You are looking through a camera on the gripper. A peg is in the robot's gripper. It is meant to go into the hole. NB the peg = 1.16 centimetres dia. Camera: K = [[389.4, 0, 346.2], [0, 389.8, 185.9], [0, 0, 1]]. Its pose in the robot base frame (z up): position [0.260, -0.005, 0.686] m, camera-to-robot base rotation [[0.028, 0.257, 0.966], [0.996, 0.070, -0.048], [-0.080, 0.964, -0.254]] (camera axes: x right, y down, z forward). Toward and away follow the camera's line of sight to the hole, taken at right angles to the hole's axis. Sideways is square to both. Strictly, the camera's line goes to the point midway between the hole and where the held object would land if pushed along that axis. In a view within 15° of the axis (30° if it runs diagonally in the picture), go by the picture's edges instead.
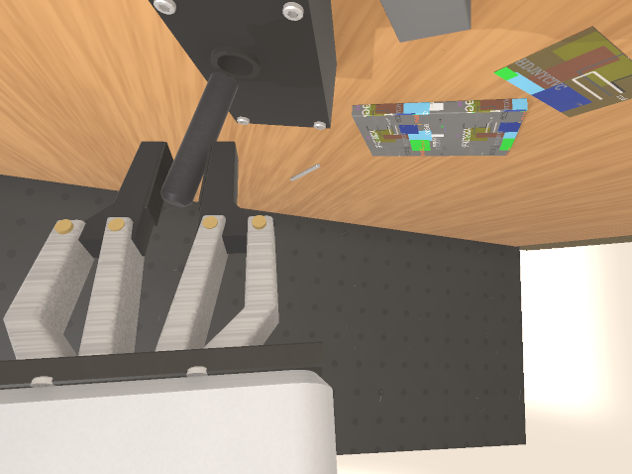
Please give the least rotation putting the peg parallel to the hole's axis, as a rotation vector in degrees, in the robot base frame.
[-8, 7, 0]
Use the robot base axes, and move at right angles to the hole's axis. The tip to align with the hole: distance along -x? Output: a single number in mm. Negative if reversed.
2
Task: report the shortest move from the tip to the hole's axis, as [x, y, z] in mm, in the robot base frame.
[-1.7, 3.8, 0.0]
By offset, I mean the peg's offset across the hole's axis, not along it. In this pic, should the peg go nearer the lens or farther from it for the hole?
Nearer
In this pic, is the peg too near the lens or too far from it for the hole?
Too far
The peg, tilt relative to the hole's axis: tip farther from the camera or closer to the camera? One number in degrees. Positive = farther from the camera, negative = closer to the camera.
3.0
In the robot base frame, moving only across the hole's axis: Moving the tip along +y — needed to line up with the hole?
yes
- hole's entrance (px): (235, 65)
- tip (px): (225, 78)
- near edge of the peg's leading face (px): (226, 73)
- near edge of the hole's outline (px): (237, 56)
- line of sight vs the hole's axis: 60.8 degrees
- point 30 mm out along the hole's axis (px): (223, 133)
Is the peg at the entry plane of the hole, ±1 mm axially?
no
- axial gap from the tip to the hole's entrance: 5 mm
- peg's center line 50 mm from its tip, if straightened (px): (205, 194)
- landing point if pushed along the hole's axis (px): (227, 67)
